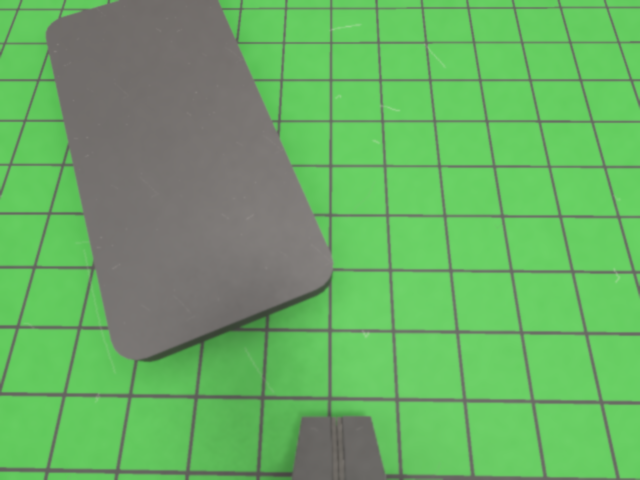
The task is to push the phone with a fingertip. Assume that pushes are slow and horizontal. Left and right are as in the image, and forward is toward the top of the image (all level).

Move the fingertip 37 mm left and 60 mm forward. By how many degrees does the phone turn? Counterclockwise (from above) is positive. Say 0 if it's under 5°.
0

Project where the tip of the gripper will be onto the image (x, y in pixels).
(234, 251)

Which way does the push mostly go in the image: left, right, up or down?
up

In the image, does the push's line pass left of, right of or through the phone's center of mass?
Through it
